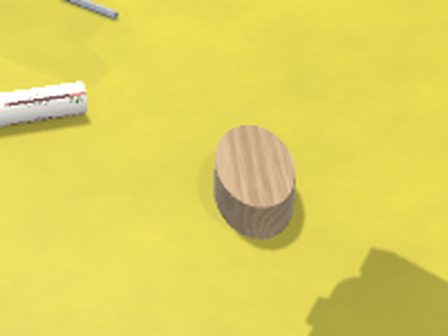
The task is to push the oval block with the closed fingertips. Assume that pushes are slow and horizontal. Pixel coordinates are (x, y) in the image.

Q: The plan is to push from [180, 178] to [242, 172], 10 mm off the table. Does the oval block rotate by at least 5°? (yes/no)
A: yes
